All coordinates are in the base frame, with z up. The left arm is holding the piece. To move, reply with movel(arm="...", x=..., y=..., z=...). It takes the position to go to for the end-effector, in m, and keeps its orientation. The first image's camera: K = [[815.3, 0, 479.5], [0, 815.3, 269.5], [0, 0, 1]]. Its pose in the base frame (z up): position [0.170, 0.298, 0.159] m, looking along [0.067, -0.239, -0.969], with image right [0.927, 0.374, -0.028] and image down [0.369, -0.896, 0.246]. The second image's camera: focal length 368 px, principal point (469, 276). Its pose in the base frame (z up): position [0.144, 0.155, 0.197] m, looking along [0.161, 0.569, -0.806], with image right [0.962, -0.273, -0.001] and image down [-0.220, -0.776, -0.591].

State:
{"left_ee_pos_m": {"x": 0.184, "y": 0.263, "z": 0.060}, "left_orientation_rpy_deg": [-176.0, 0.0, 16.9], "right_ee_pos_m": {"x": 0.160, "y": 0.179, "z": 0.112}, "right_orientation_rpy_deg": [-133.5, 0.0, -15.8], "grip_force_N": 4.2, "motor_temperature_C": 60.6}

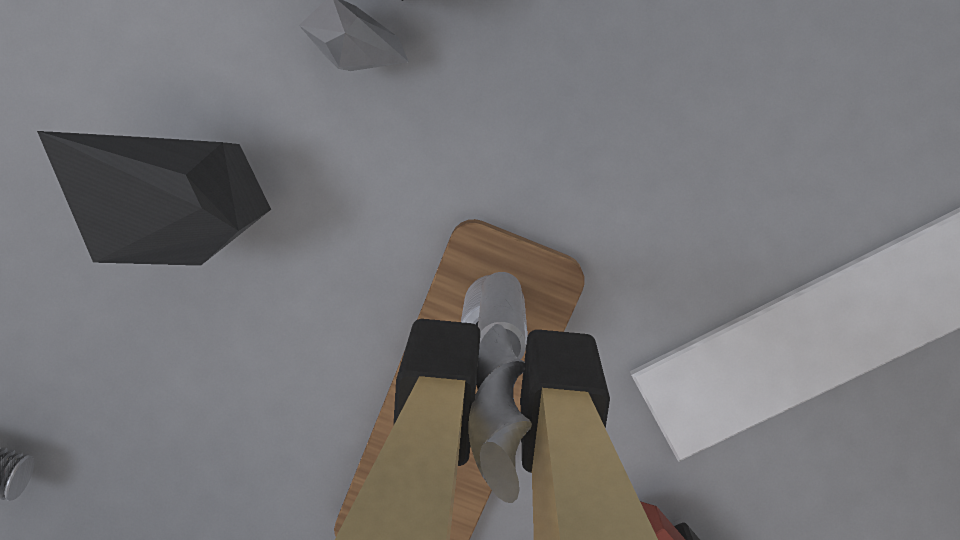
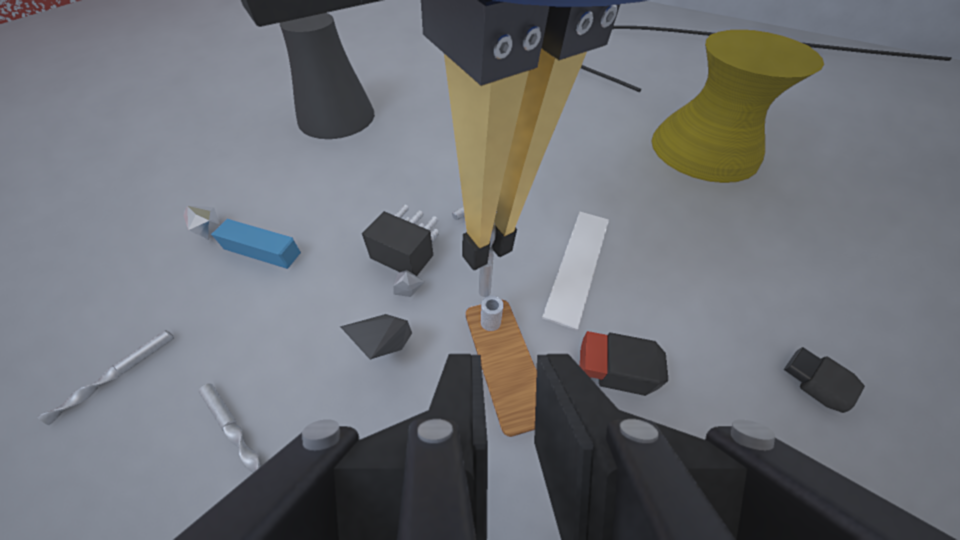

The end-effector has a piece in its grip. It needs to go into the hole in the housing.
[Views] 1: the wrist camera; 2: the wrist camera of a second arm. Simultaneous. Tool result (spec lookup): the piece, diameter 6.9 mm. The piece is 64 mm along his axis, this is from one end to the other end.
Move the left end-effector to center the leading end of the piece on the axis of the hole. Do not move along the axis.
movel(arm="left", x=0.186, y=0.255, z=0.060)
